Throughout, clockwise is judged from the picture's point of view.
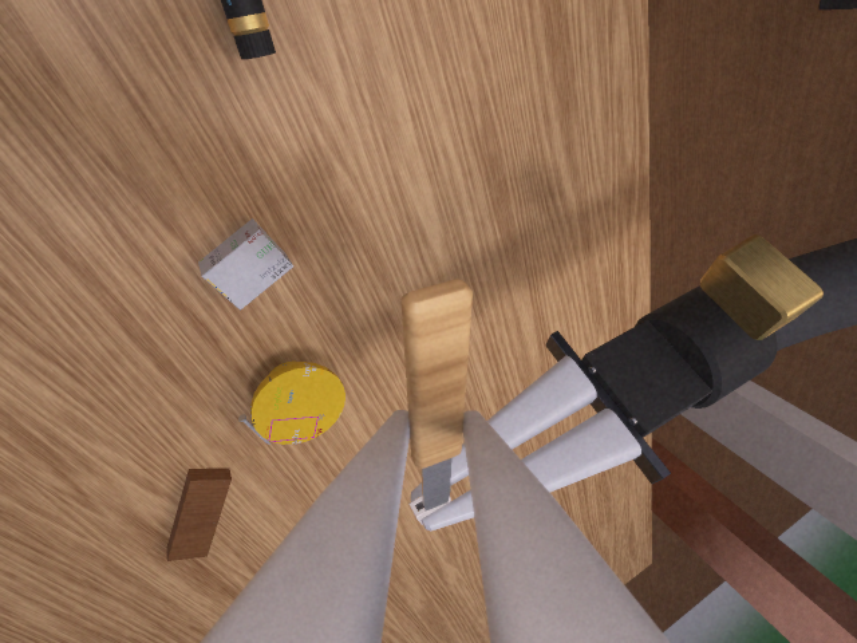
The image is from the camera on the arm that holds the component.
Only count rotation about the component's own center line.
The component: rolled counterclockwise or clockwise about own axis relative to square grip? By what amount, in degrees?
counterclockwise, 23°

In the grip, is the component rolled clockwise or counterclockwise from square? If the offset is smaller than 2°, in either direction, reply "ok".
counterclockwise
